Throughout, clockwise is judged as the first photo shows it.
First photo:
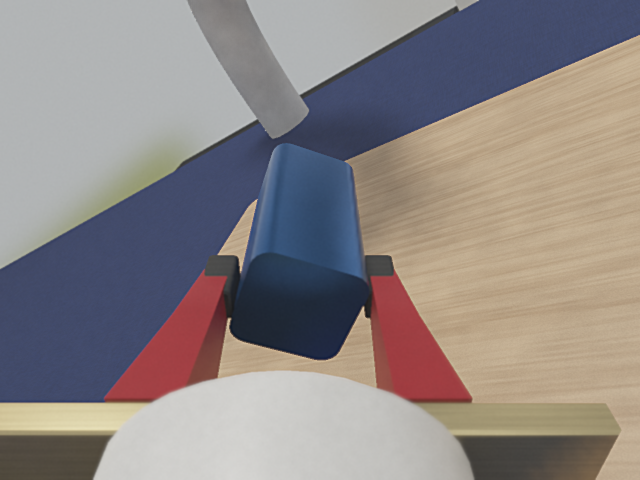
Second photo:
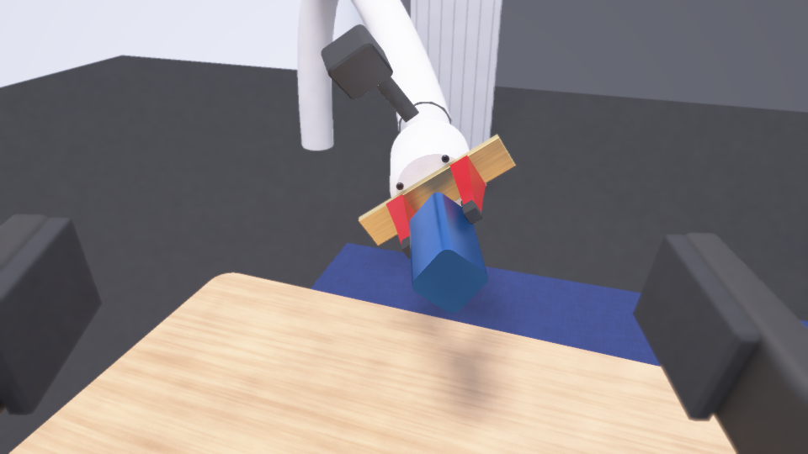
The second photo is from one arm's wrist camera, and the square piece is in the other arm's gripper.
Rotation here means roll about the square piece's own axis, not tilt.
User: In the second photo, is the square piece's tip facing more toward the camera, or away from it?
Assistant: toward
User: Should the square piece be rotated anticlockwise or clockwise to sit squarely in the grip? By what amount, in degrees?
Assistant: 19.5 deg anticlockwise
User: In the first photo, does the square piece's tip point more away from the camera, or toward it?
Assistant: away
